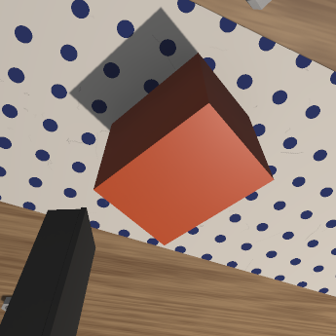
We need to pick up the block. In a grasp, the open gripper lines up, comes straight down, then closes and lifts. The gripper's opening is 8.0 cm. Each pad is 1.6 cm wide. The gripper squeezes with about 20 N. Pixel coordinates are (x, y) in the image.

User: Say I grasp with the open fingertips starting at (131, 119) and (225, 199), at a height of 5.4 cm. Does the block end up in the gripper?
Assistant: Yes.
